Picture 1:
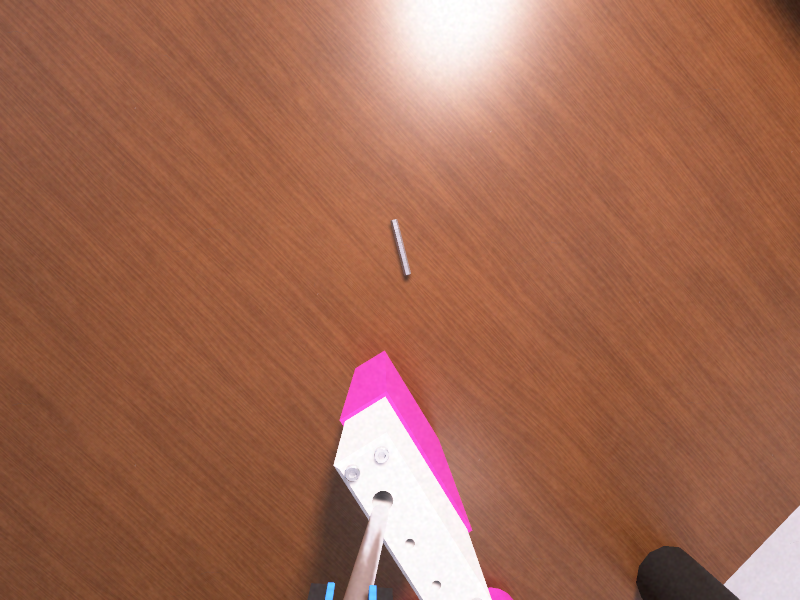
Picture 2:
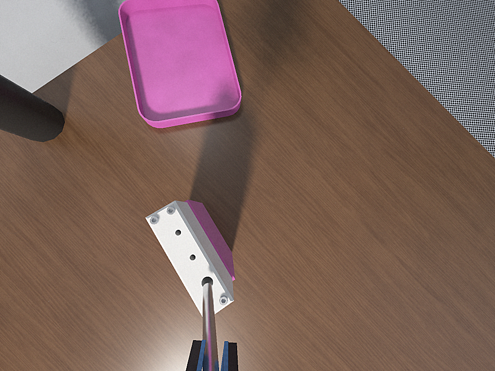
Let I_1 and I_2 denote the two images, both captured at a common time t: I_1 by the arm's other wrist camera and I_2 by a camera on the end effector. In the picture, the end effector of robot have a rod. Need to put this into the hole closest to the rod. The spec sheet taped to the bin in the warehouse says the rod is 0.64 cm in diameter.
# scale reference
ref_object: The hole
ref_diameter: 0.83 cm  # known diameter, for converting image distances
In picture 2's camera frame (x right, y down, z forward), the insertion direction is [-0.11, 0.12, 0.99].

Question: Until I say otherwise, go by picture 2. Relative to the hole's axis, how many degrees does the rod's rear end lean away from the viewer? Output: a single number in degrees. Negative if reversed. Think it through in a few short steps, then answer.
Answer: Leading end at (207, 287)
50 mm back along its center line: (210, 355)
If it were straight, that would be at (195, 335)
The difference has a component of 19.3 px away from the viewer
At about 2.66 px/mm, that's 19.3 / 2.66 = 7.3 mm
Its rear end leans asin(7.3 / 50) = 8° that way, so its leading end points toward the viewer
=> 8
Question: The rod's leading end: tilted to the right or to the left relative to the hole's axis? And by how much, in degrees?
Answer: left, 9°
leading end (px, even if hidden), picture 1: (380, 512)
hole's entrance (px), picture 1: (382, 501)
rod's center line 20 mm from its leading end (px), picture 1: (372, 542)
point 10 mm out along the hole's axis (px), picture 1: (382, 518)
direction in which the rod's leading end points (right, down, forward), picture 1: [0.03, 0.14, 0.99]
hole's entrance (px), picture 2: (207, 282)
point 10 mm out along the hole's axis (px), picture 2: (205, 288)
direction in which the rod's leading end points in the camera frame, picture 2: [-0.23, -0.06, 0.97]
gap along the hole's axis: 7.5 mm
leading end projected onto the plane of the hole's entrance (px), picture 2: (208, 283)
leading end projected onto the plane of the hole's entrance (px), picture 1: (380, 500)
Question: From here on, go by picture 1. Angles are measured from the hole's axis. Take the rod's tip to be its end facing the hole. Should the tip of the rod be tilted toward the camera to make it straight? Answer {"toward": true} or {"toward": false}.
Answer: {"toward": true}
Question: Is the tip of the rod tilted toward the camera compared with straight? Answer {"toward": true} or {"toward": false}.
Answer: {"toward": false}
